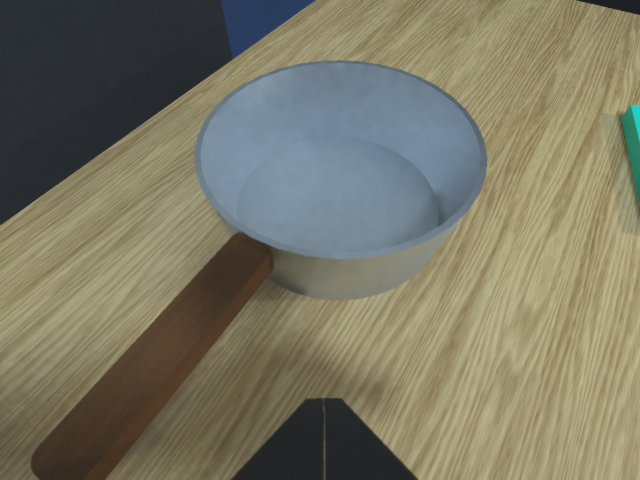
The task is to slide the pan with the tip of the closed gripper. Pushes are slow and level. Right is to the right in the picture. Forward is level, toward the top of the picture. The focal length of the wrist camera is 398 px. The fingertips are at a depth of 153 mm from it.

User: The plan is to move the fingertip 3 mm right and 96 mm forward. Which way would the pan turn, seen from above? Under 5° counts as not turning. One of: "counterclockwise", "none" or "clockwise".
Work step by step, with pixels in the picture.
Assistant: The push goes from (323, 408) to (328, 214).
In the picture, it goes mostly up.
The center of mass is at (332, 191). Projected to the push's height, it's at (333, 160).
The push's line passes through the center of mass.
Pushing up, through the center of mass, slides it with almost no turn.
Answer: none

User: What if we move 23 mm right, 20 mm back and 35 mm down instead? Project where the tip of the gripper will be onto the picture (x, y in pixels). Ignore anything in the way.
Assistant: (379, 479)

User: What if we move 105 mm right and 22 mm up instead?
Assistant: (633, 392)
